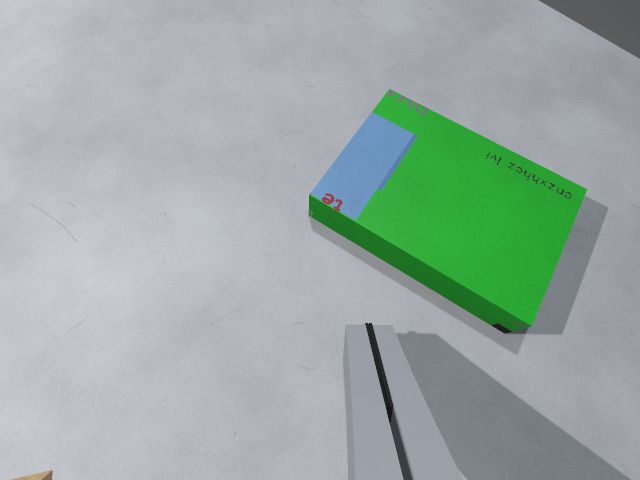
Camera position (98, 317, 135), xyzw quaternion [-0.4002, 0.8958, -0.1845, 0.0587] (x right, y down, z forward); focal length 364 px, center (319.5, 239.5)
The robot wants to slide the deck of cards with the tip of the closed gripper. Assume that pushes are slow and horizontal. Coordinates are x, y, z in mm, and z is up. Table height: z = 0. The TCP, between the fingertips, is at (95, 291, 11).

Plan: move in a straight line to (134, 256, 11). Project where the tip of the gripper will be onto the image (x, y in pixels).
(358, 200)

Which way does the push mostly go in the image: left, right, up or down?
up

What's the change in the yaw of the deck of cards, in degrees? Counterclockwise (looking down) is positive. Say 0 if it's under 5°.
-22
